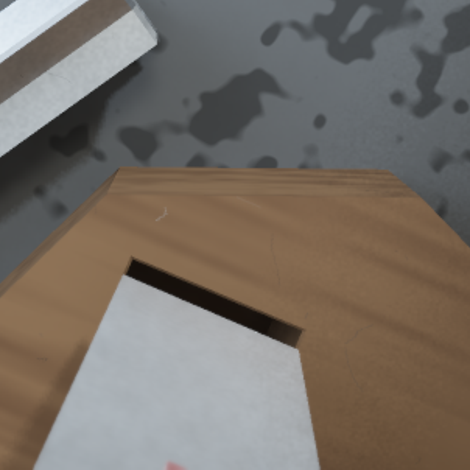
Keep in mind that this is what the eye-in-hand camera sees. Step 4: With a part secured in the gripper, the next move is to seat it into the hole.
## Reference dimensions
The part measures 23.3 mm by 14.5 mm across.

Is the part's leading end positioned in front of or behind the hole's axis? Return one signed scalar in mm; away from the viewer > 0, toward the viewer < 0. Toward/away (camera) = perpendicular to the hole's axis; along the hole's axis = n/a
0
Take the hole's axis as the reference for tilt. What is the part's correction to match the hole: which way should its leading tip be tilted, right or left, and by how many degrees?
Left, 2 degrees
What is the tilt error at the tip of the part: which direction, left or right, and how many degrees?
Right, 2°
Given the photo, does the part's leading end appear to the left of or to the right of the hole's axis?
left
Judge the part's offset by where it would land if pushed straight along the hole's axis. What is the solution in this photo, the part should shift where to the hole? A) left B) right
B
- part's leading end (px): (187, 366)
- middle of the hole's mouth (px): (194, 349)
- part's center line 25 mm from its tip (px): (176, 439)
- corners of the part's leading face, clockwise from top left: (123, 274), (298, 350), (251, 459), (75, 383)
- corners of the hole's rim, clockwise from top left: (132, 259), (302, 331), (256, 439), (85, 368)
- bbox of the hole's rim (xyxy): [85, 259, 302, 439]
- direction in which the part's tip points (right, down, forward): [0.00, 0.00, 1.00]
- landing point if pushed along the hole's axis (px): (187, 346)
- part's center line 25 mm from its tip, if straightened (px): (185, 441)
